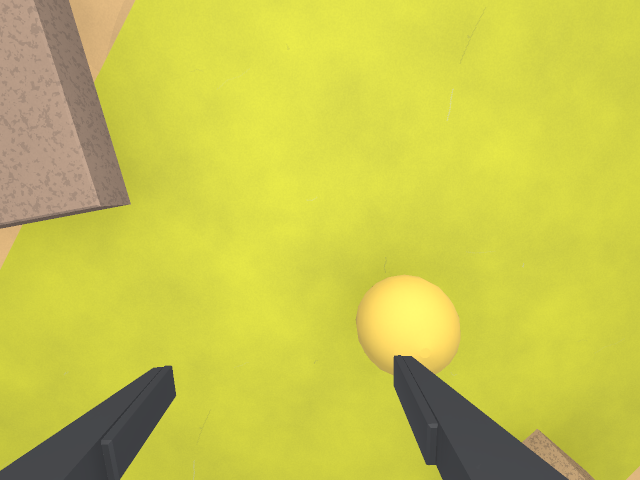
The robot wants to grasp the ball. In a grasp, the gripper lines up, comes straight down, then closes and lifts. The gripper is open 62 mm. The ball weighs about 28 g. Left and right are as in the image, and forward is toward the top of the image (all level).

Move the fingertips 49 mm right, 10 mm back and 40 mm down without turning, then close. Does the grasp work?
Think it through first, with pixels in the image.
Open fingertips: [335, 337] and [476, 330]
Their height above the table: 27 mm
Way in: clear.
The fingers overlap it by 18 mm from their tips.
Width at the pads: 42 mm
Once gripped, the pads press on it about 10° from head-on.
Weight: about 28 g
Center of mass: [405, 324], 2 mm horizontally from the middle of where it's gripped
The pads can hold that.
Answer: Yes.

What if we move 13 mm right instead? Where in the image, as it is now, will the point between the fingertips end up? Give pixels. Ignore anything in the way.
[331, 374]

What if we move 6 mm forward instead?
[284, 355]

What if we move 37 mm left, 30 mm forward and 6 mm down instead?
[155, 268]
